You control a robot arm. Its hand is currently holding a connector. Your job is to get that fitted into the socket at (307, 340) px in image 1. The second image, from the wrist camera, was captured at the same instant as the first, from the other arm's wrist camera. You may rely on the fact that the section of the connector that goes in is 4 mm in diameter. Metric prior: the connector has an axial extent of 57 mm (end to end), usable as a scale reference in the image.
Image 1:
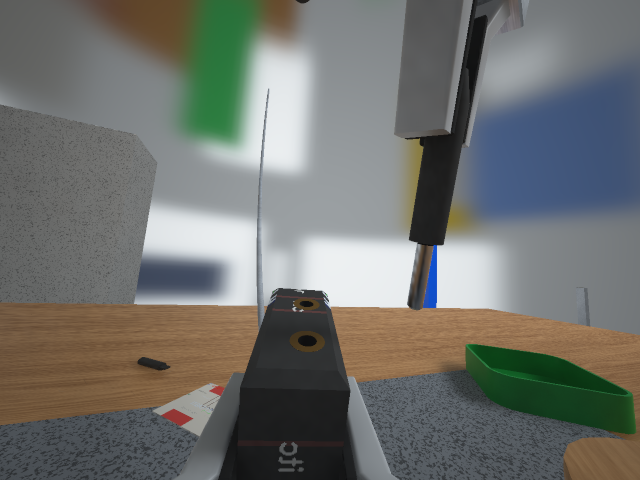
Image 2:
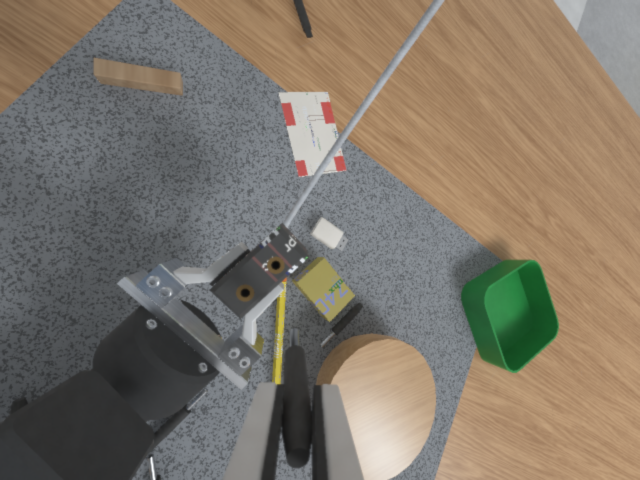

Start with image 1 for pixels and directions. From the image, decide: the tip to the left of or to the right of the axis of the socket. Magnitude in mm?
25.0 mm right
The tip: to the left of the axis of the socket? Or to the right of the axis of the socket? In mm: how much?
25.0 mm right
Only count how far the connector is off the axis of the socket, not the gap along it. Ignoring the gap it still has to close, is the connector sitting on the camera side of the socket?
No
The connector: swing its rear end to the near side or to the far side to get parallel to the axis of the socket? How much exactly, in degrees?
0°
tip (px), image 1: (414, 307)
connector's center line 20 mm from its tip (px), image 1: (427, 234)
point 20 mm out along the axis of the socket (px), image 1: (314, 259)
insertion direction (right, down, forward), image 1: [-0.09, 0.98, 0.17]
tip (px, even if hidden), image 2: (294, 331)
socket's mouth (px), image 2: (245, 293)
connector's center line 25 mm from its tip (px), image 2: (295, 366)
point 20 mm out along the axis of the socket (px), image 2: (235, 310)
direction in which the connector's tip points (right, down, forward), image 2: [-0.12, -0.13, 0.98]
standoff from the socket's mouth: 7.3 mm
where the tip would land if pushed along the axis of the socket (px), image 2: (294, 324)
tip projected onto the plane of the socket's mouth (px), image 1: (410, 332)
